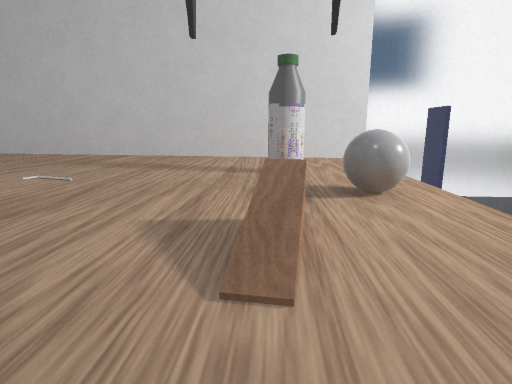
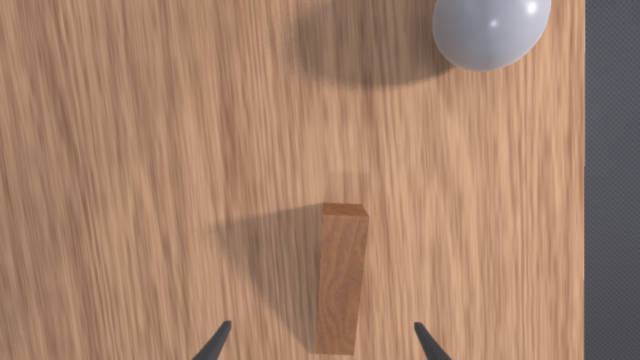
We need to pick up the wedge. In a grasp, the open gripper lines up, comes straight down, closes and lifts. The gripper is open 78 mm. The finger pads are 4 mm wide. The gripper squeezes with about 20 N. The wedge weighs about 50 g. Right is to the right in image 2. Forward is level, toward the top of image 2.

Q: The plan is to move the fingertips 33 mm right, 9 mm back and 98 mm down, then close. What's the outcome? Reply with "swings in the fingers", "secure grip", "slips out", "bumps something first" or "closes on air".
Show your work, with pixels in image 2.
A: Open fingertips: [314, 264] and [425, 265]
Their height above the table: 20 mm
Way in: clear.
The fingers overlap it by 12 mm from their tips.
Width at the pads: 29 mm
Once gripped, the pads press on it head-on.
Weight: about 50 g
Center of mass: [340, 264], 2 mm horizontally from the middle of where it's gripped
The pads can hold that.
Answer: secure grip
